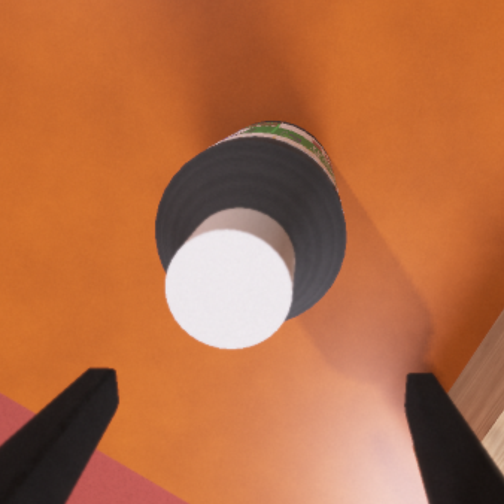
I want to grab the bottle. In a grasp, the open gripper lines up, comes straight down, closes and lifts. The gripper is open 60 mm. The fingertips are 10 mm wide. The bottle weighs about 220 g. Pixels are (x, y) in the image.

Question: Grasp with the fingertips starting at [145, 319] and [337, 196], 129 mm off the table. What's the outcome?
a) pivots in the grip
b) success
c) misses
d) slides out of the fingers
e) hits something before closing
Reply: b
